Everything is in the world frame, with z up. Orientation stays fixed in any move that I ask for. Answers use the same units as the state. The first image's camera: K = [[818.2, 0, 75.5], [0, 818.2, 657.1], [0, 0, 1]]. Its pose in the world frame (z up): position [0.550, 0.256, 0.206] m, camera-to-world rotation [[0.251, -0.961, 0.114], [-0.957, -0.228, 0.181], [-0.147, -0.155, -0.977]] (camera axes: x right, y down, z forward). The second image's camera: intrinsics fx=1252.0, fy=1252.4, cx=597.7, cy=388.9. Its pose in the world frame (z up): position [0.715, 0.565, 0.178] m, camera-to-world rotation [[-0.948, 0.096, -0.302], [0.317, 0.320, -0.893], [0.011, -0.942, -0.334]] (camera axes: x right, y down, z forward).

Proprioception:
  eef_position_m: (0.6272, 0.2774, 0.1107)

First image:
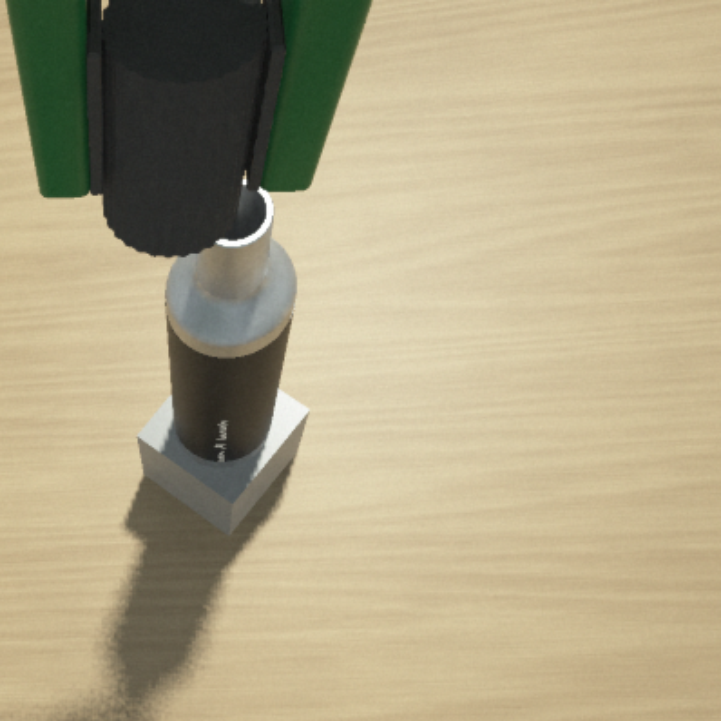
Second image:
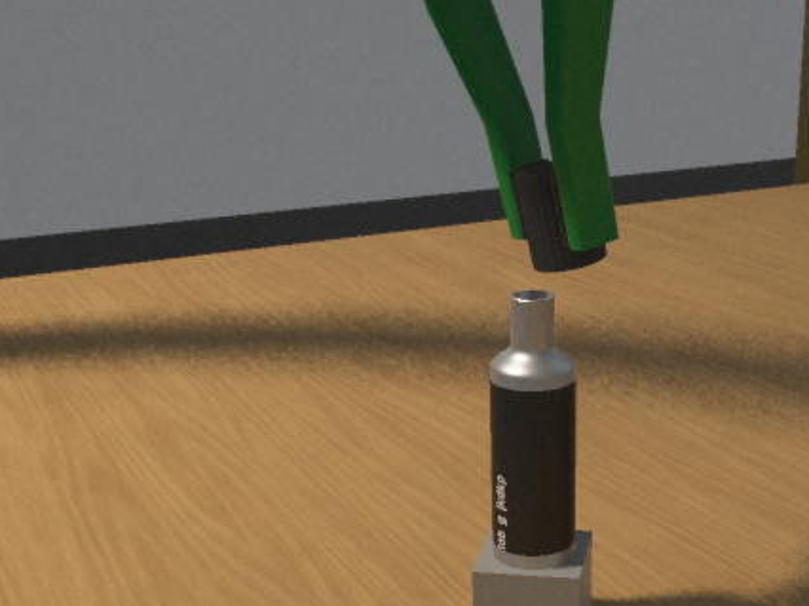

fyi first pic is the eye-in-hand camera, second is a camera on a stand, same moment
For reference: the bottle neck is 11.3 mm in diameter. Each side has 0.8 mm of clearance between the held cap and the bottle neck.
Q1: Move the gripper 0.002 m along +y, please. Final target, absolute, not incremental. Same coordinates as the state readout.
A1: (0.6272, 0.2794, 0.1107)
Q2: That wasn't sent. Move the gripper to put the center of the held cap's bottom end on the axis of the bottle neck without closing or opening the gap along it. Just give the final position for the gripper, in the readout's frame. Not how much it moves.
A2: (0.6348, 0.2698, 0.1107)
